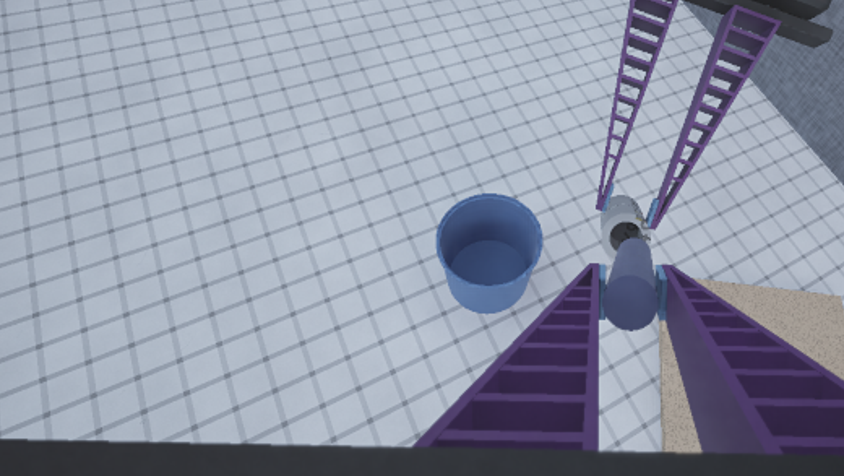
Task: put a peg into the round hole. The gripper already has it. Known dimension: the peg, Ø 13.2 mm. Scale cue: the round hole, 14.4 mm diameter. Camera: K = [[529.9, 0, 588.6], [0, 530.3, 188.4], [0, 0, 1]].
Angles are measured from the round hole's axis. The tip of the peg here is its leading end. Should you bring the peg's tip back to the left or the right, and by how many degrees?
The left, 4°
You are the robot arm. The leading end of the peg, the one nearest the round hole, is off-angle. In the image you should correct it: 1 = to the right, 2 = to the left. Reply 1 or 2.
2
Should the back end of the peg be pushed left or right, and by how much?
Right, 4°
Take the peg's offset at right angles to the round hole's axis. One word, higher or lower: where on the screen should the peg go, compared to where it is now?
higher
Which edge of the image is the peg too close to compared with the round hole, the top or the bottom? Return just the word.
bottom
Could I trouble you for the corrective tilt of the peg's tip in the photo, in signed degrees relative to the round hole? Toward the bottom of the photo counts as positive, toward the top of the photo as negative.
-6°
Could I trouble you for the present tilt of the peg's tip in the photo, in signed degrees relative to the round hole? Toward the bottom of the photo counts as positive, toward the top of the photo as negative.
+6°
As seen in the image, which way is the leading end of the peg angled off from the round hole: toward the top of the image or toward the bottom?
bottom
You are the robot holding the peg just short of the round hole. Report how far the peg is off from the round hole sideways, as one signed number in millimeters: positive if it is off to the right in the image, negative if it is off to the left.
+2.0 mm
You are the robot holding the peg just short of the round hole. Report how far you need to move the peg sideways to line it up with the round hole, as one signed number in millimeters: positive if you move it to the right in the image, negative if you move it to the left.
-2.0 mm
